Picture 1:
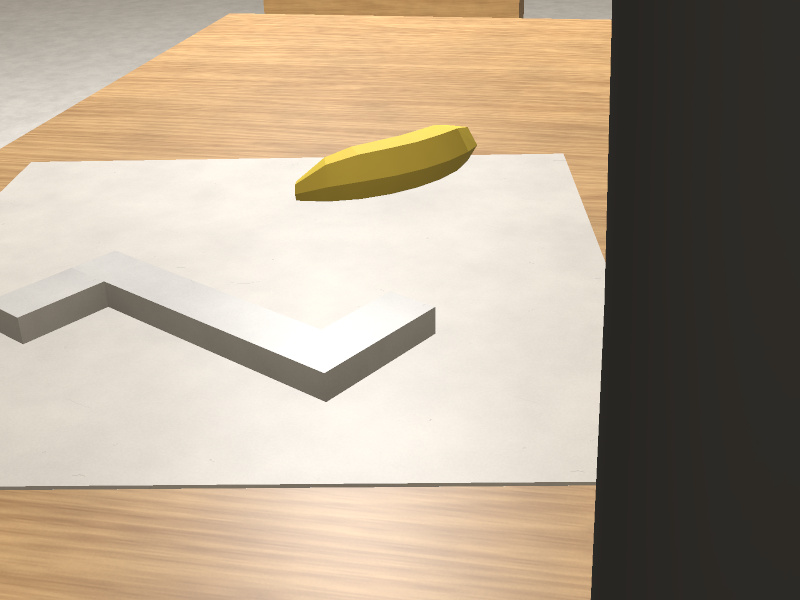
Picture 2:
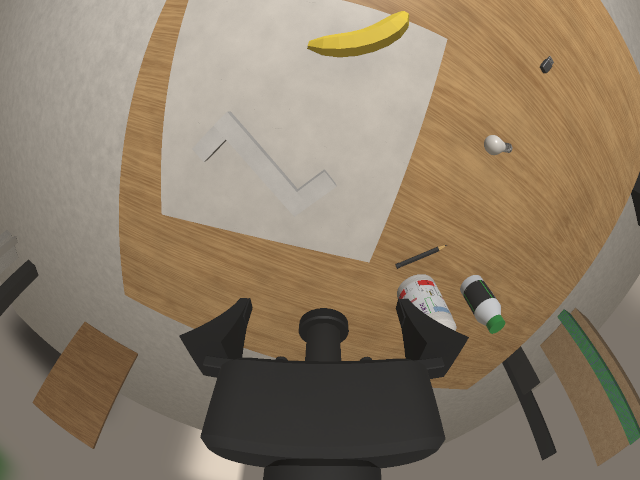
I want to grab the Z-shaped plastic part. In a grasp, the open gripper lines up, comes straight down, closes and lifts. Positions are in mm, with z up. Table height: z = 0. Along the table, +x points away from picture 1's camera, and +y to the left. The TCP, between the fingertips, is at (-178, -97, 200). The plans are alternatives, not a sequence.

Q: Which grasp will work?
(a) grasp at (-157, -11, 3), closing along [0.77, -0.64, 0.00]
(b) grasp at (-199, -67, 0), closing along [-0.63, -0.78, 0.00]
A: (a)
